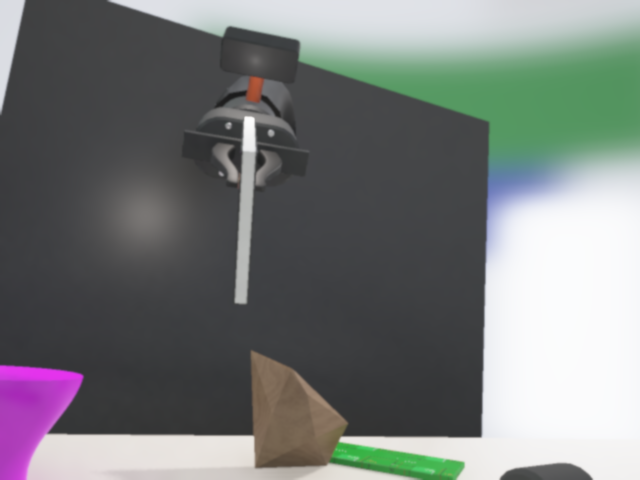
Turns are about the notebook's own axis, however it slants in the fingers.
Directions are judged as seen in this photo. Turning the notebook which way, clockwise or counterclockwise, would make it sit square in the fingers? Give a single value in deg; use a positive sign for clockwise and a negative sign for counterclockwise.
5
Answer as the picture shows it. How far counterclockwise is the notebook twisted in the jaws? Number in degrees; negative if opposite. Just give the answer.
5
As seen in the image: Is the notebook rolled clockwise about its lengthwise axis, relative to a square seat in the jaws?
No
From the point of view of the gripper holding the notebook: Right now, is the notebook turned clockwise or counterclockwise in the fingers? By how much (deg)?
Clockwise, 5°
